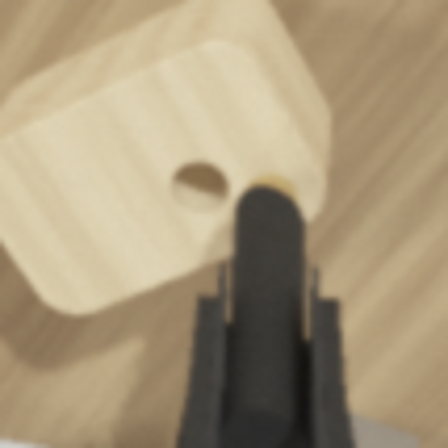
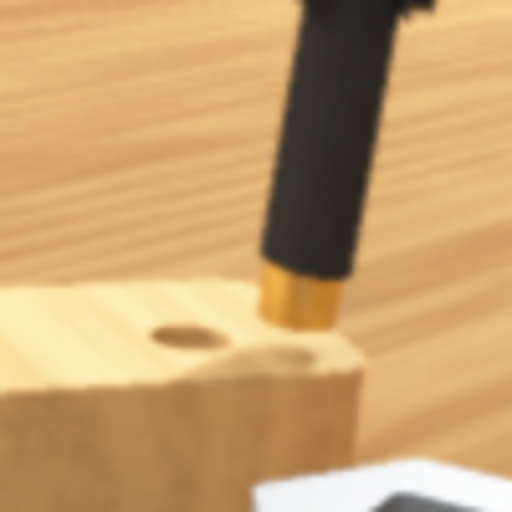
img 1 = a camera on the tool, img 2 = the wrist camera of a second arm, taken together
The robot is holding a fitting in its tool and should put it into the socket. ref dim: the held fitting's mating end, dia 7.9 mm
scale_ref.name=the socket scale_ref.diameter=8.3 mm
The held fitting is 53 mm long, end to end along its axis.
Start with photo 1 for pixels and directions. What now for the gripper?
Tilt the fitting's rear end 4.0° left, pivoting on its tip. Move the fitting 10 mm left and 2 mm to the far side. Then push it straight in.
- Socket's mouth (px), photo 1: [200, 187]
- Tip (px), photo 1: [270, 198]
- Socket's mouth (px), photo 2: [190, 338]
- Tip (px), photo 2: [295, 320]
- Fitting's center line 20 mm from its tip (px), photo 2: [330, 121]
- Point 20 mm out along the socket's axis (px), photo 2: [209, 137]
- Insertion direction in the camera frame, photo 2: [-0.10, 0.98, 0.18]
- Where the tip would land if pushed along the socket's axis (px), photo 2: [292, 347]
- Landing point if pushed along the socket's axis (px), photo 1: [272, 188]
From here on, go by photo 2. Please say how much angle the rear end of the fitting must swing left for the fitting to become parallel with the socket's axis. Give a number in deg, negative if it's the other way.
+4.1
